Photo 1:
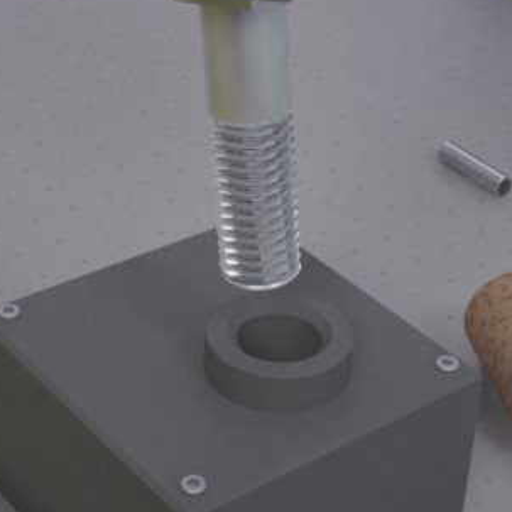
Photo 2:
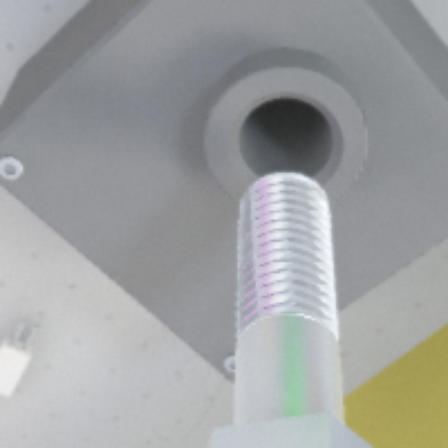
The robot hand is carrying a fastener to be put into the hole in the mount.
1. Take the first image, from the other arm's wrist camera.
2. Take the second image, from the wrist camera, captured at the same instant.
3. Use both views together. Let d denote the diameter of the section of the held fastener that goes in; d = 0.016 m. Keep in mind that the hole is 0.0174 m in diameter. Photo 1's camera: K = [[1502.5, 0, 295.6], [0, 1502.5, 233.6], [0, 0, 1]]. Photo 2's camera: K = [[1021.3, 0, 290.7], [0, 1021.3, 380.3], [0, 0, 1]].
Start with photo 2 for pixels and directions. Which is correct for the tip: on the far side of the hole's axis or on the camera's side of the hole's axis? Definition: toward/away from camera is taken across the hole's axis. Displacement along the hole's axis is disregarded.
far side

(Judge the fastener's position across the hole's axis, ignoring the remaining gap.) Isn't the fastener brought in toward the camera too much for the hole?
No

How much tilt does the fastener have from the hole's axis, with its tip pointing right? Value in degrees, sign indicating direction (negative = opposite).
-1

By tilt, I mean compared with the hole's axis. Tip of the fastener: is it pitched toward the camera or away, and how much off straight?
Toward, 6°

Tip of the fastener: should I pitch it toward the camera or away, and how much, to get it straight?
Away, 6°
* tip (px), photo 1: x=260, y=270
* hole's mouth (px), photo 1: x=279, y=330
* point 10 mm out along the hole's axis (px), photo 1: x=282, y=289
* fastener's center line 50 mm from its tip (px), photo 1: x=244, y=36
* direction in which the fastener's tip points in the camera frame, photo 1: [0.04, 0.84, 0.54]
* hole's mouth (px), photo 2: x=285, y=146
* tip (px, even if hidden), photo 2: x=284, y=207
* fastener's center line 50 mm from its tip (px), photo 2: x=288, y=419
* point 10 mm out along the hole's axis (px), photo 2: x=285, y=173
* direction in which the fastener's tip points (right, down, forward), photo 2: [-0.02, -0.71, 0.70]
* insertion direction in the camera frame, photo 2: [0.00, -0.64, 0.77]
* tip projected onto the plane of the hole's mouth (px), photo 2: x=285, y=169
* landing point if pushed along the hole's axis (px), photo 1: x=257, y=329

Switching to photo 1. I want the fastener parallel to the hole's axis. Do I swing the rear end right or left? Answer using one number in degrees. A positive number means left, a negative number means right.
-6

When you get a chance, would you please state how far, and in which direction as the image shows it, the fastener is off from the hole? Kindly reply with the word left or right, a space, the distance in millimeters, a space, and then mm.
left 4.5 mm

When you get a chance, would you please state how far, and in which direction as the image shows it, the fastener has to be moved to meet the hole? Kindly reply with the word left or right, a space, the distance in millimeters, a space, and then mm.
right 4.5 mm
